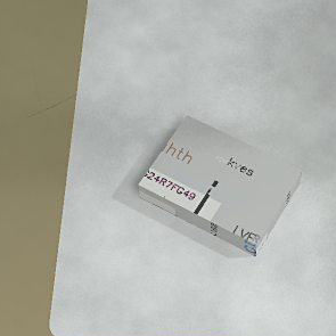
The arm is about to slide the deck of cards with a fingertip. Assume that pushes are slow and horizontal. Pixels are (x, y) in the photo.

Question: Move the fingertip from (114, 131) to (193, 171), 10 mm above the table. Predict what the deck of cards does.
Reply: It slides along with almost no turn.
